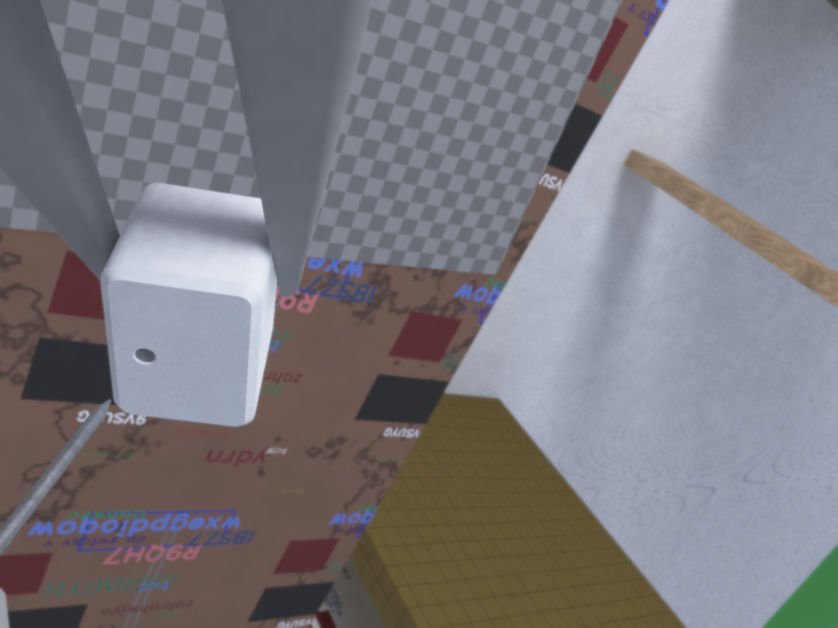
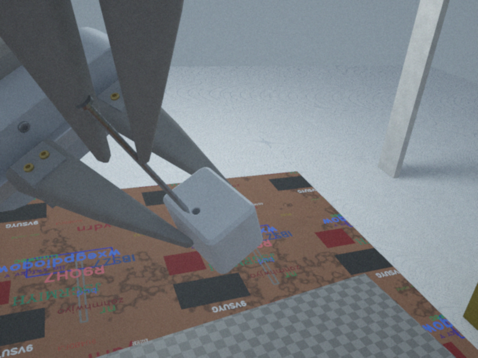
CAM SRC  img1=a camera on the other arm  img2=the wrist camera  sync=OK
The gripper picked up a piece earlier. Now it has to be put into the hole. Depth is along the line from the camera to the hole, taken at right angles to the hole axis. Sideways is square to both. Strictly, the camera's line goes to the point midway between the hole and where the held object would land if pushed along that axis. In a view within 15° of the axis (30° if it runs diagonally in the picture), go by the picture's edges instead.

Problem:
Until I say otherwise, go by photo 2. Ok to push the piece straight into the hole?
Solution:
No. Swing the piece's back end 12 degrees right, pivoting on its leading end. Move the piece 0.0022 m right and 0.0044 m farther from the camera. Then push it straight in.
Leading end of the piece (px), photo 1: (109, 399)
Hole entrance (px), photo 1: (144, 356)
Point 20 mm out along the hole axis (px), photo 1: (102, 469)
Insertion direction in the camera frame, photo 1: [0.00, -0.67, 0.74]
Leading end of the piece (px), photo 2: (189, 213)
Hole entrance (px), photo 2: (195, 211)
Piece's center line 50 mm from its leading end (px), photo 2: (95, 114)
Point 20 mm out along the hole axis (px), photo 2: (179, 174)
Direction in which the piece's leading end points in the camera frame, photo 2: [0.37, 0.54, 0.76]
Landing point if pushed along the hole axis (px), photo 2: (194, 222)
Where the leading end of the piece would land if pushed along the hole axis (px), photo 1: (121, 370)
